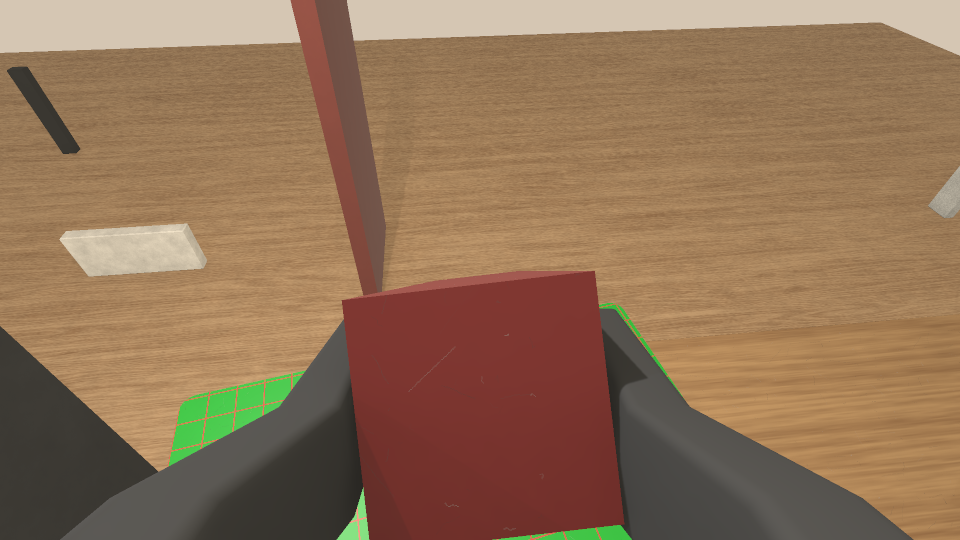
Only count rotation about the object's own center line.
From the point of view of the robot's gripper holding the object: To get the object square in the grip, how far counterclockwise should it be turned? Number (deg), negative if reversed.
-7
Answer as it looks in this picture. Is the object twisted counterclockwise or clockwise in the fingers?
counterclockwise
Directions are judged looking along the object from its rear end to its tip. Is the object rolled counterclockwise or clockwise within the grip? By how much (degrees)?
counterclockwise, 7°
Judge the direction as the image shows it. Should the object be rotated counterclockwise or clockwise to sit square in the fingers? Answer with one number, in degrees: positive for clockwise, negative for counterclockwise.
7
